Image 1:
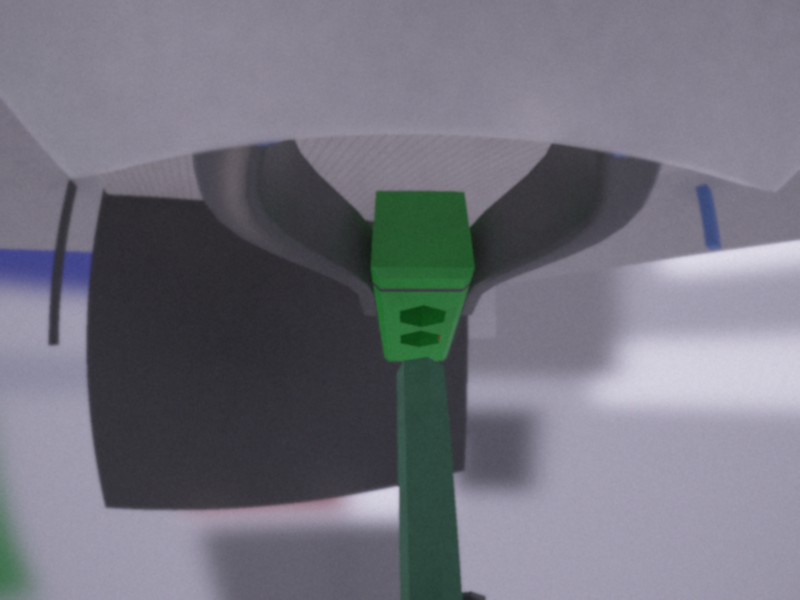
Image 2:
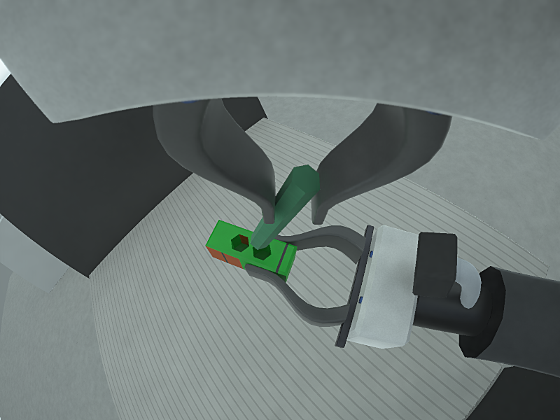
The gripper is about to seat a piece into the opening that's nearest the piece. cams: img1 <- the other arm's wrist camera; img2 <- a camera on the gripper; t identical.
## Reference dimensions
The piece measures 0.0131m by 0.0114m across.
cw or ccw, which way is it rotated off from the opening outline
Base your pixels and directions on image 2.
cw

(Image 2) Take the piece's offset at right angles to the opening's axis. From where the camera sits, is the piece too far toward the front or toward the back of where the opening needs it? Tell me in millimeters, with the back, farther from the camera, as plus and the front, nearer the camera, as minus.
+2 mm

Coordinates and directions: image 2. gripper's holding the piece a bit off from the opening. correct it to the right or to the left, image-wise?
to the right

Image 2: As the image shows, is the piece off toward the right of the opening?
No

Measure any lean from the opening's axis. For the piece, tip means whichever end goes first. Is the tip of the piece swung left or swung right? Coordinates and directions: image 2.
It's swung left.

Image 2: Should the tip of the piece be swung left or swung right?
It should be swung right.

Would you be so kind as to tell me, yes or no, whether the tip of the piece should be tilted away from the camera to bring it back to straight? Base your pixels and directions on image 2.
No

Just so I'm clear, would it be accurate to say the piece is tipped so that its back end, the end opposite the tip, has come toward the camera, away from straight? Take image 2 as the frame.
Yes

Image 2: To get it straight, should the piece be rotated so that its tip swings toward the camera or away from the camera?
Toward the camera
